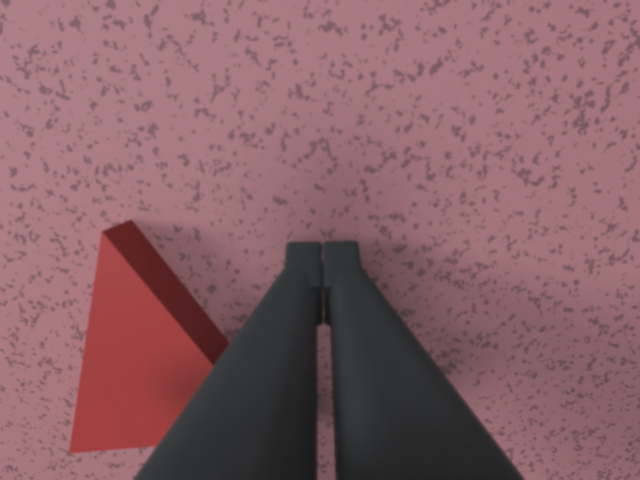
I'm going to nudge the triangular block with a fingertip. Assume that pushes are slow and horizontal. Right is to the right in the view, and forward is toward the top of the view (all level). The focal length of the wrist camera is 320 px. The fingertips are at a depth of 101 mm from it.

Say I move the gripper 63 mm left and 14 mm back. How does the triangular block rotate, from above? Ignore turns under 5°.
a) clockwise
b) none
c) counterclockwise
c

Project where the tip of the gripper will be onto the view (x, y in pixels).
(131, 303)

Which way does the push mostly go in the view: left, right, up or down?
left

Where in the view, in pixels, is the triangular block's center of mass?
(160, 368)

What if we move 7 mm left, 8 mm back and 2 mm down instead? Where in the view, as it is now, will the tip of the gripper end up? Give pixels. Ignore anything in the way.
(302, 283)

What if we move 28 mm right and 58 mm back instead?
(397, 411)
